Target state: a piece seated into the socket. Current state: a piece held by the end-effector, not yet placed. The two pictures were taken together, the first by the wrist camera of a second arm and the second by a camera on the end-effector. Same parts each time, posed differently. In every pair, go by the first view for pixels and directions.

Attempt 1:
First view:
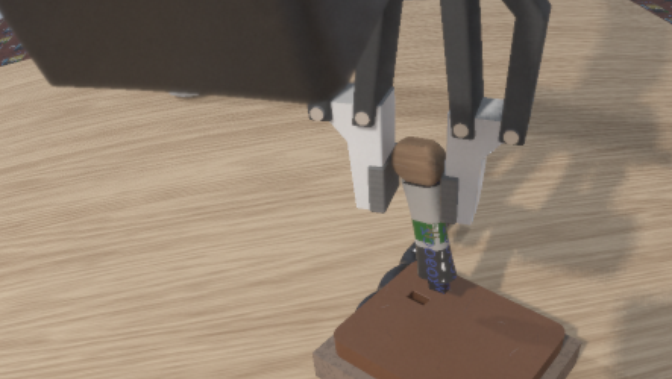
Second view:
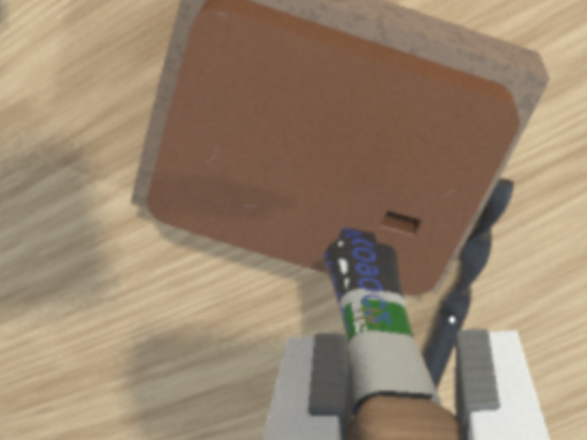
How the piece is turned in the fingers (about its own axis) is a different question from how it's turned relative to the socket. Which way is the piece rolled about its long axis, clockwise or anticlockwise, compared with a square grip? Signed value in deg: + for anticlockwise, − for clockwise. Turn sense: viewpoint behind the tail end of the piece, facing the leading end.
-23

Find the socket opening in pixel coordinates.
x=418, y=297

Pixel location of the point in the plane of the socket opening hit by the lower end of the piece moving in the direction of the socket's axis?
x=438, y=313

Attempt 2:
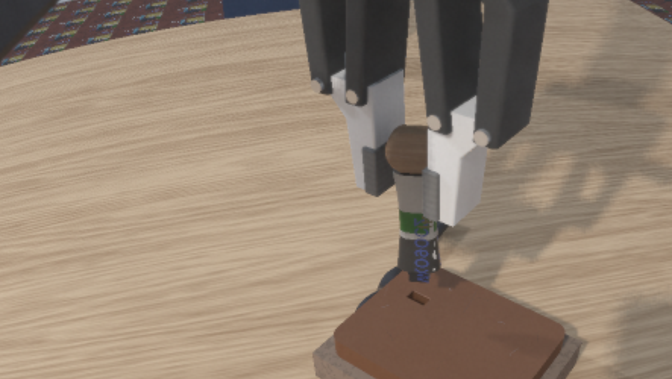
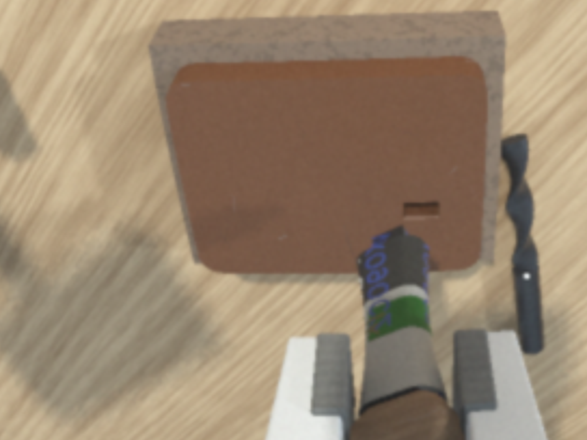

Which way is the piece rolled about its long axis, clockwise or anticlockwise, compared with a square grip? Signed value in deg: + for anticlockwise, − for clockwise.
27

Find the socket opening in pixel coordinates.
x=418, y=297

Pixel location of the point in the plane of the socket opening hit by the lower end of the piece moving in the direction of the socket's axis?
x=418, y=318

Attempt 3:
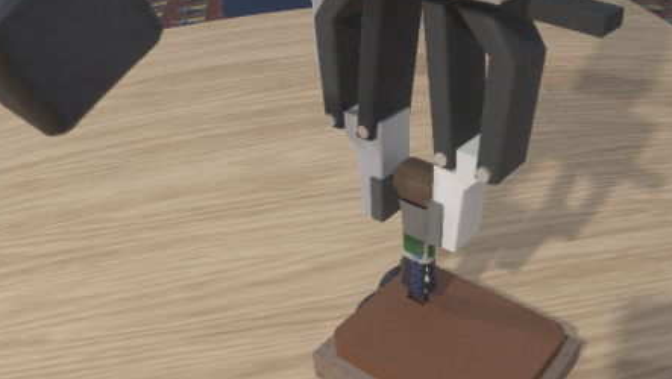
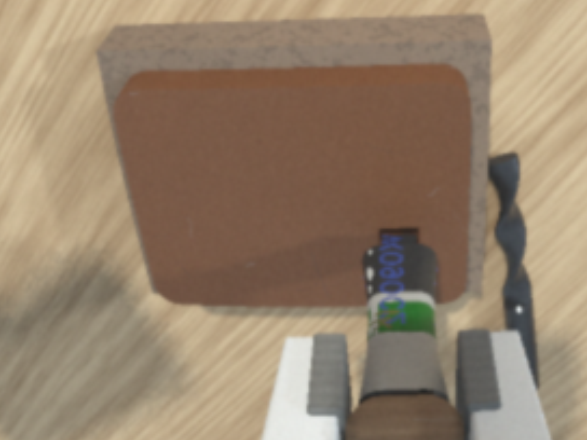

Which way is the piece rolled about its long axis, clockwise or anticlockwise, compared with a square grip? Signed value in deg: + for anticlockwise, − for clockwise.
0

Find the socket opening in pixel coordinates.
x=418, y=297

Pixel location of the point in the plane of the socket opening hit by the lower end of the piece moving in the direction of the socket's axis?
x=418, y=297

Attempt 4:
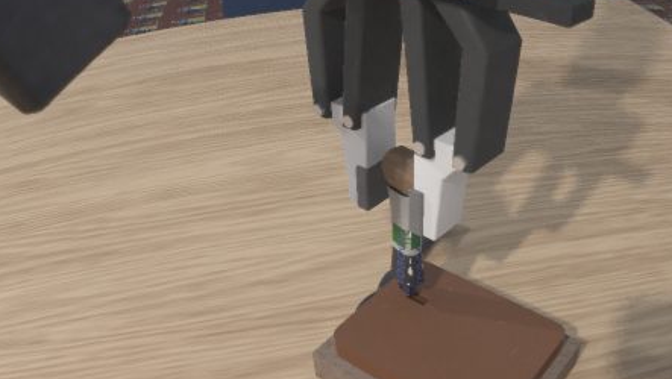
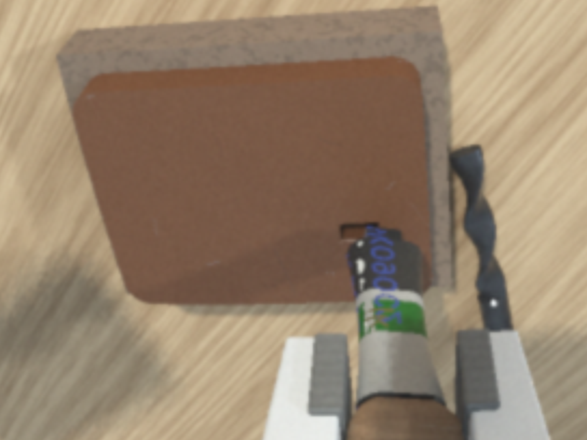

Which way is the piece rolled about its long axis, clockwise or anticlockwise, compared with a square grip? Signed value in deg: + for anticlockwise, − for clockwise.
-14

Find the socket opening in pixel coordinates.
x=418, y=297

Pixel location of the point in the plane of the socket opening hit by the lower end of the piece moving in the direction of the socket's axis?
x=407, y=293
